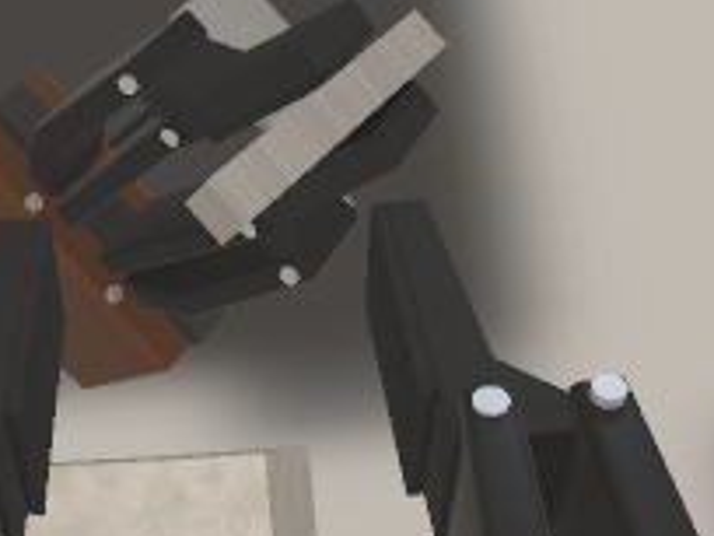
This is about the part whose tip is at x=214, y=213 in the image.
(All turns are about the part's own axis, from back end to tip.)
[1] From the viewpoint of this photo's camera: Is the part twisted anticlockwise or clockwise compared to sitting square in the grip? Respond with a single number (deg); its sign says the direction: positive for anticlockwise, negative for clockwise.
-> 12
